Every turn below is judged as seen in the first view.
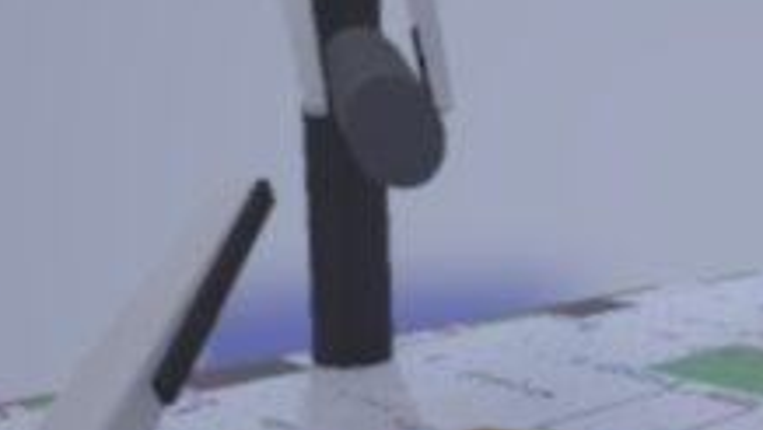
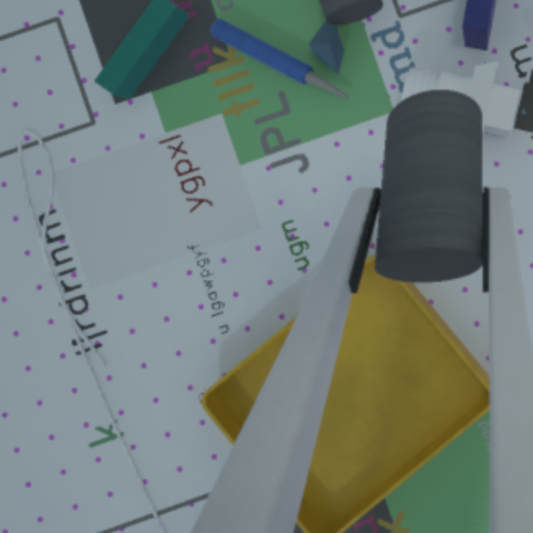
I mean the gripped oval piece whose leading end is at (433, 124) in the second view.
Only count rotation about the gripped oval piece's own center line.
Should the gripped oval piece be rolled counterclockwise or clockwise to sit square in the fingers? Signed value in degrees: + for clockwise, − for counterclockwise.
24

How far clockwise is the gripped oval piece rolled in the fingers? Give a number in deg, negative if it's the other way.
-24
